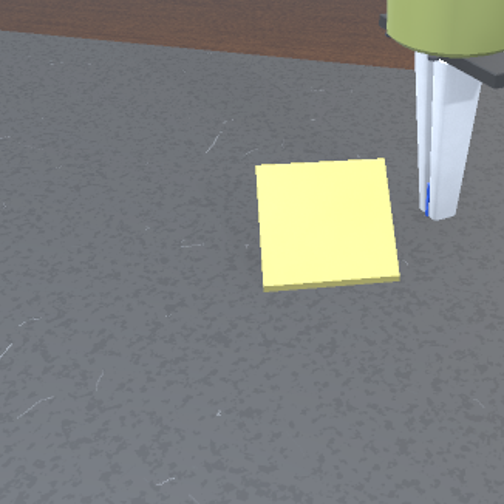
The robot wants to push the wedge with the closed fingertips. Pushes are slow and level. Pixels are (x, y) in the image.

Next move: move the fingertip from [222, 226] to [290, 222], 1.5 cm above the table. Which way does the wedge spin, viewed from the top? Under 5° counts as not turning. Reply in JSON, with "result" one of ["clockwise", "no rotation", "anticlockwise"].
{"result": "no rotation"}
